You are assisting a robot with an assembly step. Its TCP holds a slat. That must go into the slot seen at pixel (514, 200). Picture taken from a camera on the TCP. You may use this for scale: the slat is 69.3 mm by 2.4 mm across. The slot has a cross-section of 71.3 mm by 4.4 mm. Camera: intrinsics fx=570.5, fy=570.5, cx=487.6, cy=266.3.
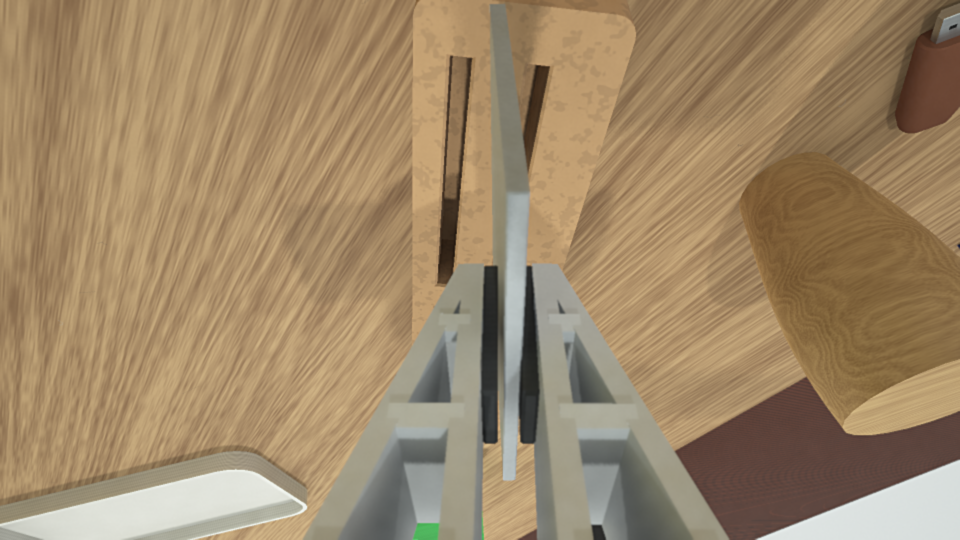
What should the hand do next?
Tilt the slat's tail end 3 deg to the left and 3 deg further from the camera, pivoting on its leading end. Twist it 7 deg clockwise, as seen from its tail end. Move the slat 3.6 mm to the right and 20.0 mm further from the camera. Then push it straight in.
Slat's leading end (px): (497, 182)
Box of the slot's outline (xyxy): [489, 65, 550, 290]
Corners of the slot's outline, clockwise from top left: (528, 65), (550, 68), (504, 290), (489, 289)
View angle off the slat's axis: 39 deg
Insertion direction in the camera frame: [0.03, -0.76, 0.65]
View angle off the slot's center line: 43 deg
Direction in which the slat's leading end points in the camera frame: [-0.03, -0.73, 0.68]
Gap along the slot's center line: 16.4 mm
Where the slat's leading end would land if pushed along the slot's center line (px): (498, 132)
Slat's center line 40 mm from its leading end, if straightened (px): (494, 359)
